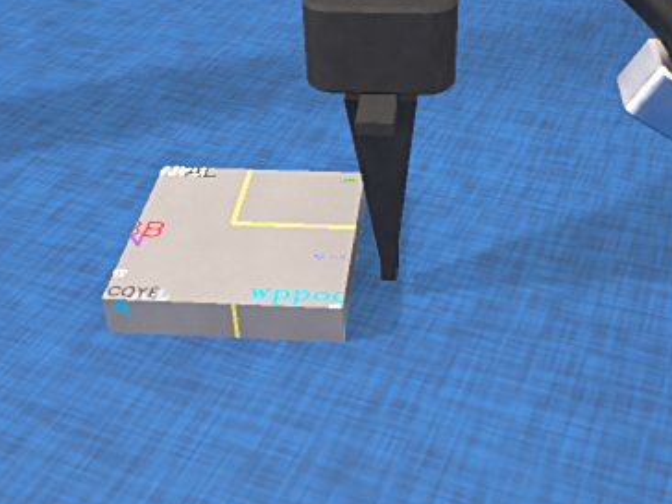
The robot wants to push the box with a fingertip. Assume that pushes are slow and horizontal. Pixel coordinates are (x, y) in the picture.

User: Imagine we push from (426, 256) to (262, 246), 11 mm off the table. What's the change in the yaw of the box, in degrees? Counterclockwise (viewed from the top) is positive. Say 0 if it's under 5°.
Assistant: 0

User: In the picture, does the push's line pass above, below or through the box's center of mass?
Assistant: Through it

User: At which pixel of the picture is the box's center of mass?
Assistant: (245, 247)

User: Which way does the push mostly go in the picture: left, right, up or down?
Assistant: left
